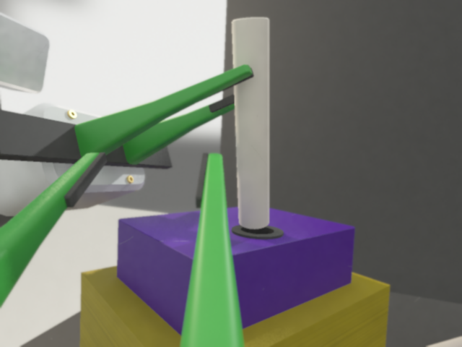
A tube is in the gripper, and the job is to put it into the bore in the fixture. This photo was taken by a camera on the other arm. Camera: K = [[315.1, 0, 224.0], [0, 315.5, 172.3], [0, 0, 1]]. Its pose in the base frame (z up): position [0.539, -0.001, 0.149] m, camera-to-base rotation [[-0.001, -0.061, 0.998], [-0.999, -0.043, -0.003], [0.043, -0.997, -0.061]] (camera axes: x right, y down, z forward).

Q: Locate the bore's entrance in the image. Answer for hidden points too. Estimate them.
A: (257, 229)
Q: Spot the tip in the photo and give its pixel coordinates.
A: (254, 221)
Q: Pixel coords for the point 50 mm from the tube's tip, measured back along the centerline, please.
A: (252, 130)
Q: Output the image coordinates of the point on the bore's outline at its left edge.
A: (240, 228)
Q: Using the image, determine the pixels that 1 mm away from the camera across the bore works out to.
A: 0.4
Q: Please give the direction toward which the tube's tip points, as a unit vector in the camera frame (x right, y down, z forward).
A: [0.05, 0.94, 0.32]
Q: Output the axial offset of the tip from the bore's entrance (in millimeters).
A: 4.4 mm
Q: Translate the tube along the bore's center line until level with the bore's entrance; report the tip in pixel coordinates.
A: (253, 229)
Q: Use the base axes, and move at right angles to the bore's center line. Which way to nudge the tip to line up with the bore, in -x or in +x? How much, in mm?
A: -x, 0.9 mm
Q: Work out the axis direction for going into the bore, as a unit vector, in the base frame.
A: [0.00, 0.00, -1.00]
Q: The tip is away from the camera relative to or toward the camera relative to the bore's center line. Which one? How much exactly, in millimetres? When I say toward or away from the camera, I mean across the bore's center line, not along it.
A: Can't tell exactly from this view: probably between 6.0 mm toward and 4.0 mm away. I'd look again from closer, or from another side.
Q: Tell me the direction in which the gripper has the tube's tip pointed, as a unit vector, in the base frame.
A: [0.27, -0.09, -0.96]
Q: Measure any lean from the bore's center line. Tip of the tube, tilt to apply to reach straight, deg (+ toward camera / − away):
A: 16°
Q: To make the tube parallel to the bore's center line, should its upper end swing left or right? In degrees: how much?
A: Right, 3°
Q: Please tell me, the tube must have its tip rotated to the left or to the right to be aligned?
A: To the left.
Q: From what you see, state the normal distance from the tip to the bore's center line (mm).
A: 2.1 mm
